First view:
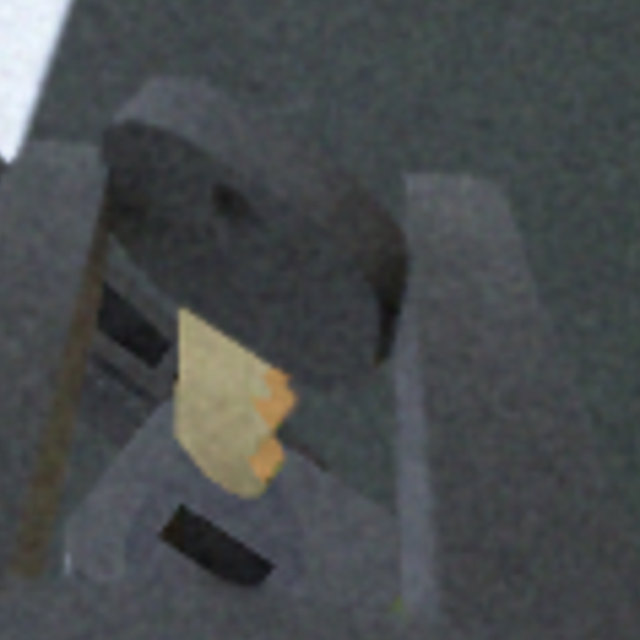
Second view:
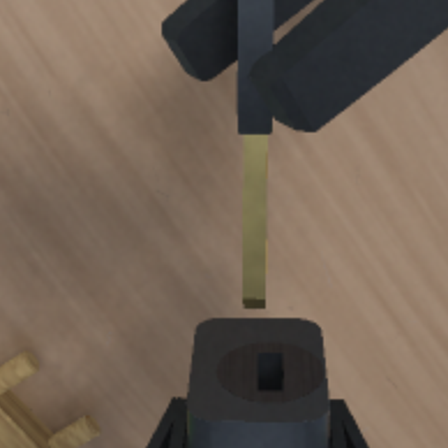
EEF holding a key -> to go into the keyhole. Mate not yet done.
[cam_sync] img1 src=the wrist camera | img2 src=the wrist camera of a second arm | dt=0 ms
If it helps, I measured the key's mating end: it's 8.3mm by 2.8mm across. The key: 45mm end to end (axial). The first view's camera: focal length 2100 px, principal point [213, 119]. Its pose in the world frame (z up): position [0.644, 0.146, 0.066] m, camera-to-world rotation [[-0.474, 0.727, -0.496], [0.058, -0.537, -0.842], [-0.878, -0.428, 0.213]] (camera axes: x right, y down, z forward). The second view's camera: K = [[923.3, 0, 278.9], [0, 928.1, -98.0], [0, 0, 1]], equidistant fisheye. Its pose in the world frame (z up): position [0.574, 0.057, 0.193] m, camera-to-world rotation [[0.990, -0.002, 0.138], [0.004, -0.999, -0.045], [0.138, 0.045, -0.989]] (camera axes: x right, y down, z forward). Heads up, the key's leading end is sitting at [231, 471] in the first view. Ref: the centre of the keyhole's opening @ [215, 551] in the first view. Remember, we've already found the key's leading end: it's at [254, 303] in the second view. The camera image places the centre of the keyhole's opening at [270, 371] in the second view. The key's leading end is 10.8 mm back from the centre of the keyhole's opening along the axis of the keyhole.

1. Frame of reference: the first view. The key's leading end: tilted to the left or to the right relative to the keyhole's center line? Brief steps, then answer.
Leading end at [231, 471]
30 mm back along its center line: [249, 276]
If it were straight, that would be at [230, 263]
The difference has a component of 18.3 px to the right
At about 16.16 px/mm, that's 18.3 / 16.16 = 1.1 mm
Its tail end leans asin(1.1 / 30) = 2° that way, so its leading end points to the left
Answer: Left

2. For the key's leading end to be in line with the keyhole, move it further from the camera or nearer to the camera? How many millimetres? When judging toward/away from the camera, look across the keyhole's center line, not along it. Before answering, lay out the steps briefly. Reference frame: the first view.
The first view: leading end at [231, 471], keyhole at [215, 551]
The second view: leading end at [254, 303], keyhole at [270, 371]
Let g be the gap along the axis, d the offset away from the first view's camera, and s the offset to the right in the first view
s ≈ 1.2 mm
In the first view it looks 5.8 mm out along the axis: 0.39 g + 0.92 d - 0.01 s = 5.8
In the second view it looks 8.7 mm out along the axis: 0.81 g - 0.35 d + 0.47 s = 8.7
Solving: g = 10.8 mm, d = 1.7 mm
Answer: 1.7 mm nearer

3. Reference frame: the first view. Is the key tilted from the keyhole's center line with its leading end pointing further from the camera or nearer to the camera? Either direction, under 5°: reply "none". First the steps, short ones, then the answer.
If it were straight, the key would be seen about 25° from end-on
It's seen about 23° from end-on
Its tail end leans 25 - 23 = 2° nearer to the camera, so its leading end points further from the camera
Answer: none

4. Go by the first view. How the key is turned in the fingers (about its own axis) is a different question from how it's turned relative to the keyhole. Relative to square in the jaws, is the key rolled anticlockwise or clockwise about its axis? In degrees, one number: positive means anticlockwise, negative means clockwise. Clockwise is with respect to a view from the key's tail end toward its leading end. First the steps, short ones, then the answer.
Across its leading end, its midline runs from [217, 461] to [244, 480]
Square in the fingers, that would run from [214, 469] to [247, 472]
So it's rolled about 31° clockwise
Answer: -31

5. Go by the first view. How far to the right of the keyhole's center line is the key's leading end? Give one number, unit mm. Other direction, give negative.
1.2

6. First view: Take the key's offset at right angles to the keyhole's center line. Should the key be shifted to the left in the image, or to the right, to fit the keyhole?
It should be shifted to the left.
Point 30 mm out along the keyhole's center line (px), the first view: [213, 370]
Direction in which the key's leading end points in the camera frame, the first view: [-0.03, 0.54, 0.84]
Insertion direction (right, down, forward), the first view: [0.01, 0.57, 0.82]
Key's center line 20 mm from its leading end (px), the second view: [255, 158]
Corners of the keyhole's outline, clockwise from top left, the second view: [257, 352], [282, 352], [284, 391], [257, 390]
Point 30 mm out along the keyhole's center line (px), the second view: [272, 167]
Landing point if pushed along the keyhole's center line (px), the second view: [254, 371]
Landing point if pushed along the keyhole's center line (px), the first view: [231, 530]
